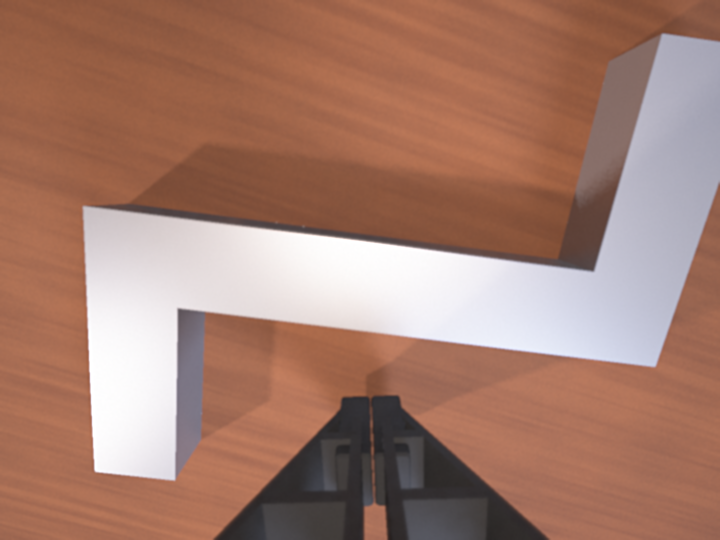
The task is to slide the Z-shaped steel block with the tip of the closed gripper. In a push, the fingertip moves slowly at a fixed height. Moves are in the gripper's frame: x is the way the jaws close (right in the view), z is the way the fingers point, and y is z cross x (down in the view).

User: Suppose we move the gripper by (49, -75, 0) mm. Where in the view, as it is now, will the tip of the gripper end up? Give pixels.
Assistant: (588, 101)

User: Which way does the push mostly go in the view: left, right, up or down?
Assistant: up

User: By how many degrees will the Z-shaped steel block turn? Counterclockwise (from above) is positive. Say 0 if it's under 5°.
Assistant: 26
